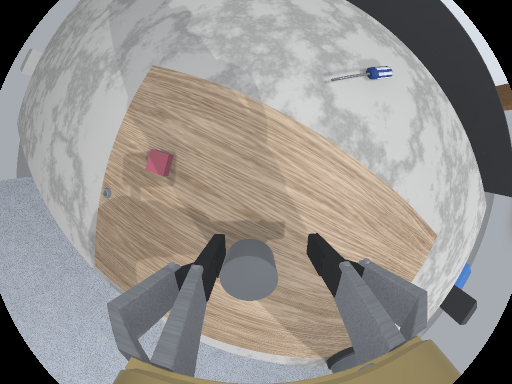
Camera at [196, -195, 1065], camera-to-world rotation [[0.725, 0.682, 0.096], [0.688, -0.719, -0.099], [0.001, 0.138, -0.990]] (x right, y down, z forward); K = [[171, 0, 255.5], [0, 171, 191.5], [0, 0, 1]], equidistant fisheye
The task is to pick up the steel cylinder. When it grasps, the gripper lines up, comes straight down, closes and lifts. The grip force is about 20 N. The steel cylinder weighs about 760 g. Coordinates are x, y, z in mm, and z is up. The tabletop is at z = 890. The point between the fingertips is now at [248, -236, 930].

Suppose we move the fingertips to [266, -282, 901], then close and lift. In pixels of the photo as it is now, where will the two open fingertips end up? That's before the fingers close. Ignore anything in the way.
[216, 269] and [280, 270]

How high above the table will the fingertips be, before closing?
11 mm

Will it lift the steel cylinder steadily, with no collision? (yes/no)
yes

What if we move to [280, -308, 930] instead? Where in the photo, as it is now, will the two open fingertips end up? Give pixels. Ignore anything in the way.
[206, 302] and [274, 305]

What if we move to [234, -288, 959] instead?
[170, 284] and [255, 292]
